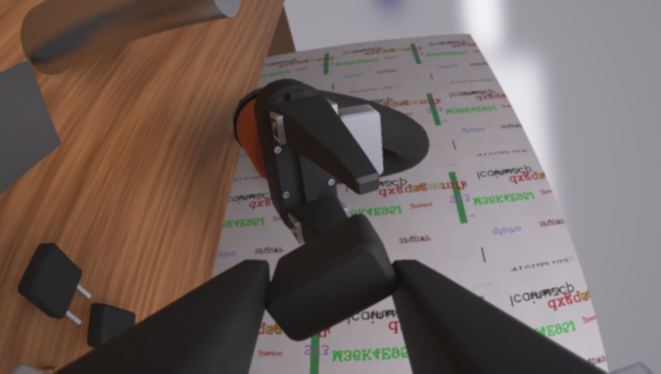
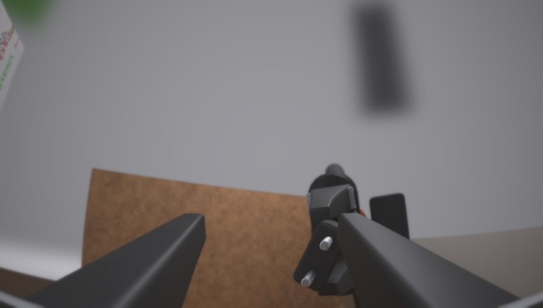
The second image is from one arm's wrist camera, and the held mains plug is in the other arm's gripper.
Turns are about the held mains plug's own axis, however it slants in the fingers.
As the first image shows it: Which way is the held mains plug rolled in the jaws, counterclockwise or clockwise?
Counterclockwise

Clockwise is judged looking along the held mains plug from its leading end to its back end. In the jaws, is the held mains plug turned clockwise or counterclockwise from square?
Clockwise
